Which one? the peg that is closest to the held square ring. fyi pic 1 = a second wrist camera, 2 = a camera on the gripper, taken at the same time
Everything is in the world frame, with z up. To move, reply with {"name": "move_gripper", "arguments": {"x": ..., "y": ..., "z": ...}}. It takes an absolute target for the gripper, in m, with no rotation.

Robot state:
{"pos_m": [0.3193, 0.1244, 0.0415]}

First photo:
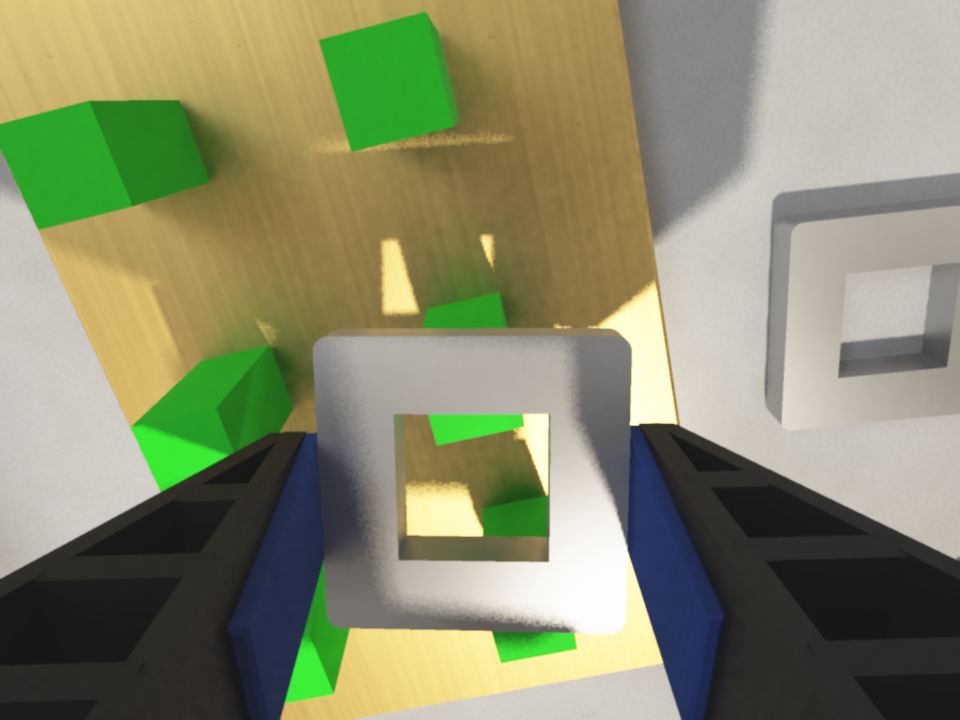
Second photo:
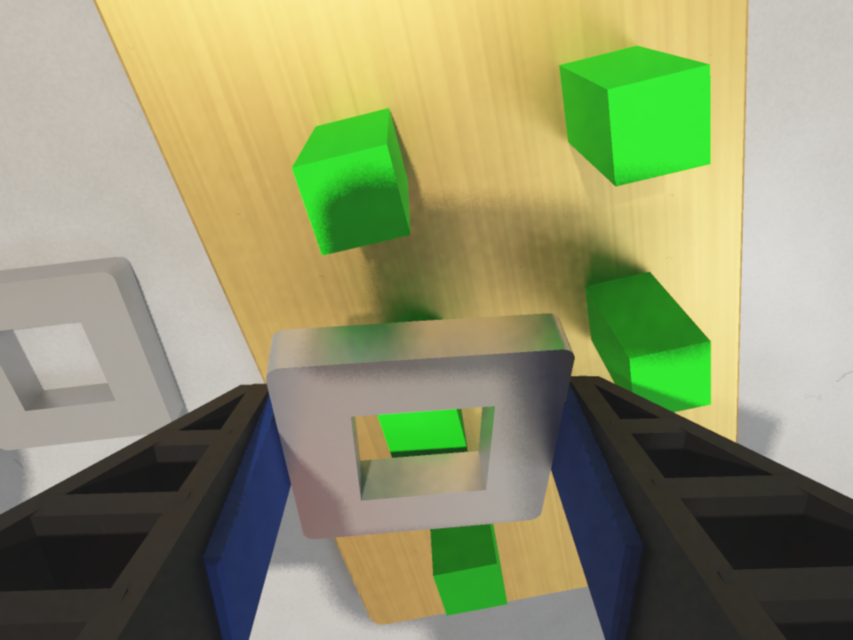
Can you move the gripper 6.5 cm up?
{"name": "move_gripper", "arguments": {"x": 0.3193, "y": 0.1244, "z": 0.1065}}
